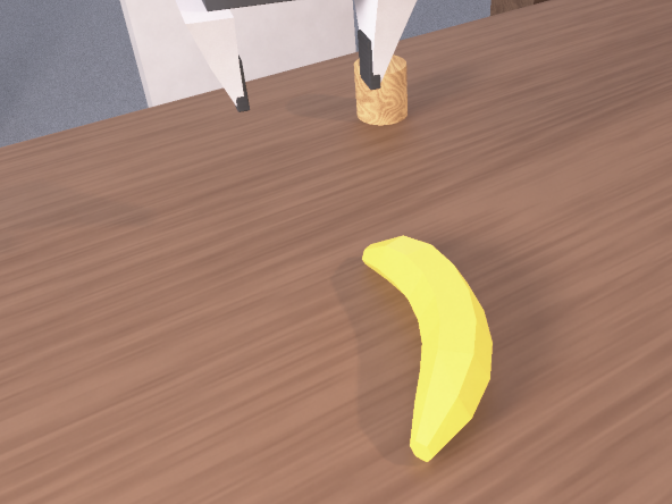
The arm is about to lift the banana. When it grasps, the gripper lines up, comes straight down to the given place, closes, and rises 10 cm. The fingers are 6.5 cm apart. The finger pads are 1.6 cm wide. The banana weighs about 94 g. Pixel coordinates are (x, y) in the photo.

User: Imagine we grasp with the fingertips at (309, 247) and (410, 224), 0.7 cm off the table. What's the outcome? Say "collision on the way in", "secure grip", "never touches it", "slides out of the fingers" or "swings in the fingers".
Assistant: never touches it
